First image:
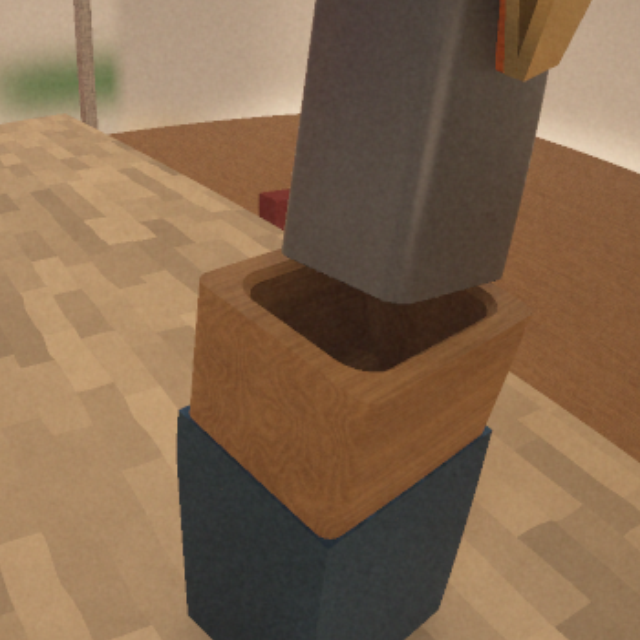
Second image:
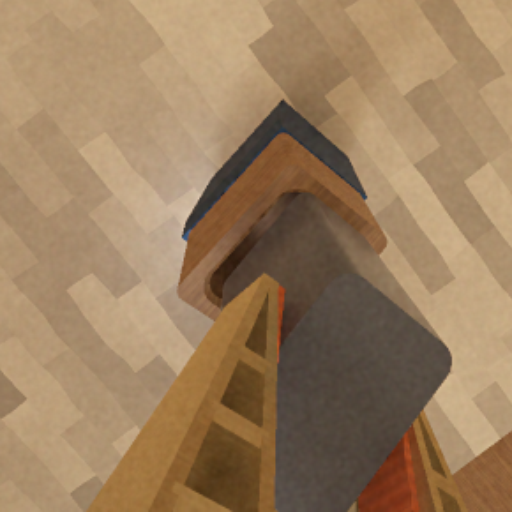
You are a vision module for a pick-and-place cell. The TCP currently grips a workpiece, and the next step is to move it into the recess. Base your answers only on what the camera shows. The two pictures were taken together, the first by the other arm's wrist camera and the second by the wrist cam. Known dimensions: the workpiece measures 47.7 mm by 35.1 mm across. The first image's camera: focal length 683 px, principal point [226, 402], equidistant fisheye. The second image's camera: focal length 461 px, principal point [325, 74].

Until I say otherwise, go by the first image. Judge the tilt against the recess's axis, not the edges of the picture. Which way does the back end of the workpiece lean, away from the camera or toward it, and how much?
Away from the camera, 10 degrees.
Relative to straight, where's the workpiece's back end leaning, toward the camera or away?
It's leaning away from the camera.
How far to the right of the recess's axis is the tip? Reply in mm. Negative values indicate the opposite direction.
3
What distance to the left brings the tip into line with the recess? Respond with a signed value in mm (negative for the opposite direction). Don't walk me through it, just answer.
3
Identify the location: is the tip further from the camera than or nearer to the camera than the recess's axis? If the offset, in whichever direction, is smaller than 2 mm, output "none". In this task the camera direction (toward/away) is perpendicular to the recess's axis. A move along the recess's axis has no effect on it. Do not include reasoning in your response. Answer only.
further
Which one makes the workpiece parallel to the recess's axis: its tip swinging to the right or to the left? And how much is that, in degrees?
left, 2°
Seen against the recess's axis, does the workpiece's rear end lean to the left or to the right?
left
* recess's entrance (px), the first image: [376, 292]
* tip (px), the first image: [397, 263]
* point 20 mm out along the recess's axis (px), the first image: [395, 214]
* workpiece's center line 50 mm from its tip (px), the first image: [437, 47]
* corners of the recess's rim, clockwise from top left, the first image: [238, 282], [383, 234], [500, 303], [366, 374]
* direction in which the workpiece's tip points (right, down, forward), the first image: [-0.10, 0.86, 0.51]
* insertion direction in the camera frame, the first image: [-0.09, 0.75, 0.65]
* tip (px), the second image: [297, 266]
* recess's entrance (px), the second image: [285, 266]
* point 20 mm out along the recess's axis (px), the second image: [291, 300]
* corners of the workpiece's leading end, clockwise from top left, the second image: [304, 186], [373, 244], [290, 348], [216, 290]
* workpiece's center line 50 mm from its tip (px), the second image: [318, 344]
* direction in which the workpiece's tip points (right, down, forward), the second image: [-0.17, 0.01, 0.99]
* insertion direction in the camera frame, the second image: [-0.18, -0.17, 0.97]
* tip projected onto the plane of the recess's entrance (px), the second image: [295, 257]
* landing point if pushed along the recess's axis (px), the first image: [391, 287]
